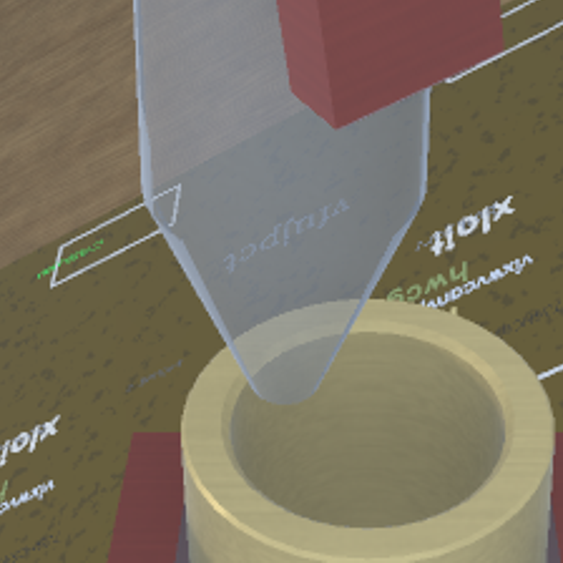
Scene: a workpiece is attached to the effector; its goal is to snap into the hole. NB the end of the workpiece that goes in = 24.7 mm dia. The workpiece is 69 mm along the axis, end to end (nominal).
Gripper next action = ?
Tilt the workpiece's rear end 2° to the near side, pivoting on its tip. Shift the workpiece 7.7 mm right and 1.2 mm to the far side. Then push it straight in.
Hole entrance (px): (367, 416)
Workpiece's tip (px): (284, 382)
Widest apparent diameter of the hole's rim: 275 px
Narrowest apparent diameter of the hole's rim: 194 px
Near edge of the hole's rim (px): (372, 521)
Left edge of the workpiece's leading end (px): (251, 382)
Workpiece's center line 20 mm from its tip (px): (284, 200)
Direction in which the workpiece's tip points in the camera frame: [-0.02, 0.91, 0.42]
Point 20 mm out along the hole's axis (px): (367, 245)
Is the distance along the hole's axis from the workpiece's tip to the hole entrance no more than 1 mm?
No
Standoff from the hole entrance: 5.5 mm
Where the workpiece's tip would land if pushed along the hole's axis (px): (286, 427)
